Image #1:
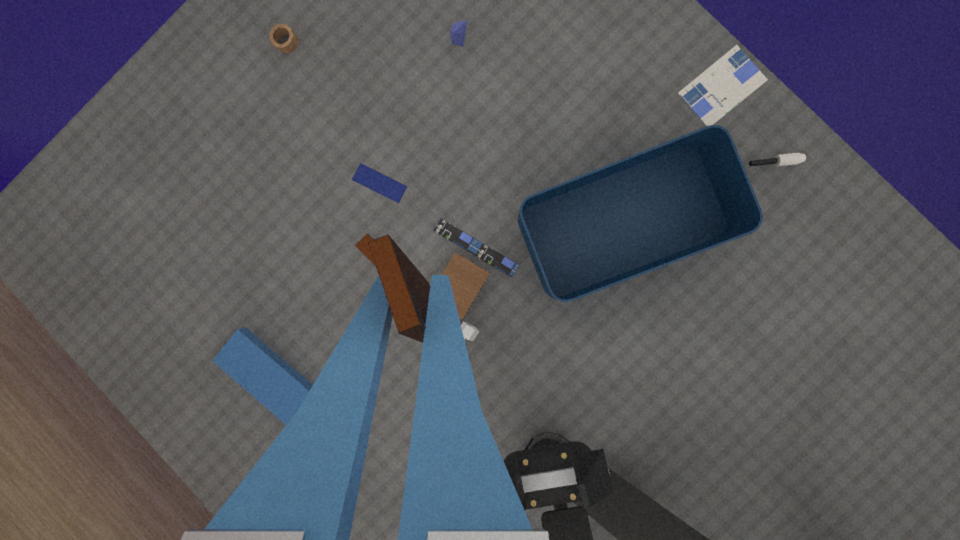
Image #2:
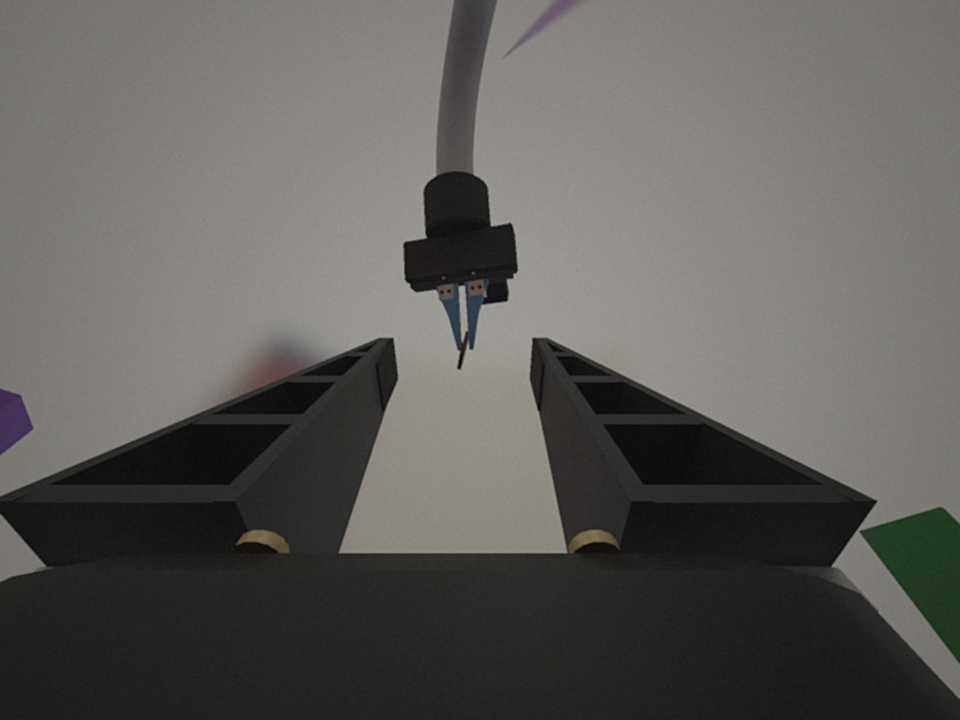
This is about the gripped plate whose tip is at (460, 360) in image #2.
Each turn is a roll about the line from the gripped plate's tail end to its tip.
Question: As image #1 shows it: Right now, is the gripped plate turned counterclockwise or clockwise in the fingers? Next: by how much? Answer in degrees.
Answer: Counterclockwise, 21°

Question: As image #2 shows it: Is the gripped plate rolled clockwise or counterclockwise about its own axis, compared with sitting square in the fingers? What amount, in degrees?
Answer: Clockwise, 21°

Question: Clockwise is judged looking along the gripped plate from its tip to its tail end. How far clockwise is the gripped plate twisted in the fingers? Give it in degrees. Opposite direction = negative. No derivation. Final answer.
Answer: 21

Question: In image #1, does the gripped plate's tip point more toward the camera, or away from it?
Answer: Away
